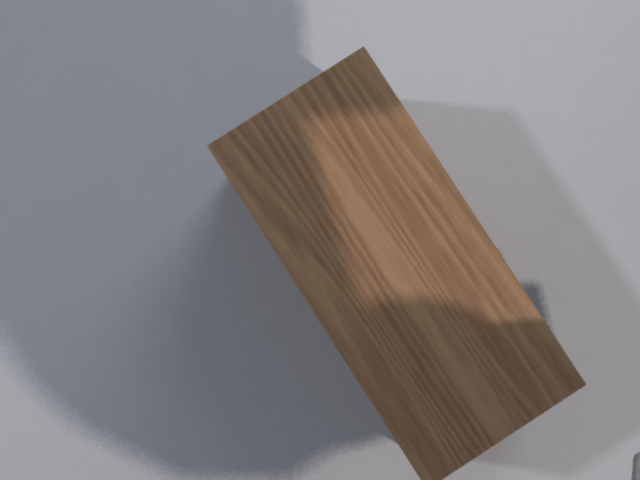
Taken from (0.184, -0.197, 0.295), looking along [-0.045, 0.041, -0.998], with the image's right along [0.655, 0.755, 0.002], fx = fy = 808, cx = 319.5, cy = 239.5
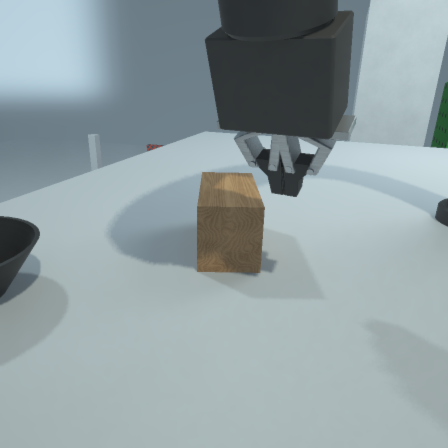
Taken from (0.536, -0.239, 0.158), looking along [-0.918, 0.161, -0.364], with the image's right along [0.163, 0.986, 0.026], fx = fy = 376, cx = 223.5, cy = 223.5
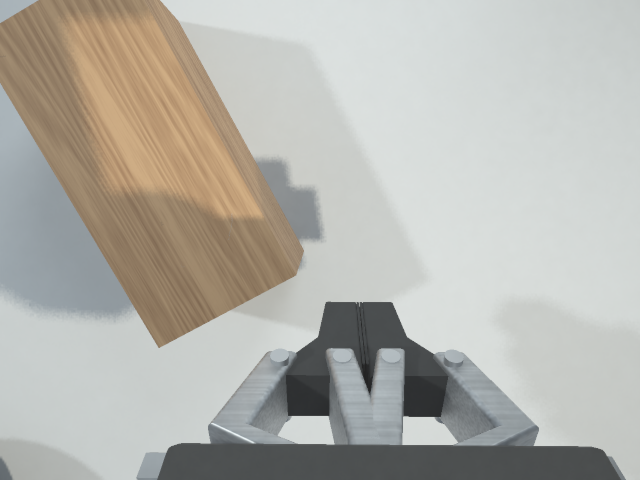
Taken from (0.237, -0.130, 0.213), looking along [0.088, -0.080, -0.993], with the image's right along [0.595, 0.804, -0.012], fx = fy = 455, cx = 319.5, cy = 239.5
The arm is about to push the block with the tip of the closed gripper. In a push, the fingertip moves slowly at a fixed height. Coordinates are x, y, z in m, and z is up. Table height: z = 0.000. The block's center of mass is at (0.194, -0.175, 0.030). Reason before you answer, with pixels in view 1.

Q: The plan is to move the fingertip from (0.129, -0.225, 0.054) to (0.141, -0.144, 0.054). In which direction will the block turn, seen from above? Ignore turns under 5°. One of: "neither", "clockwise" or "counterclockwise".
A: Center of mass: (386, 267)
Path: (126, 211) to (356, 65)
Looking along the push, its line passes 0.057 m left of the center of mass.
Pushing on the left turns it clockwise.
Answer: clockwise
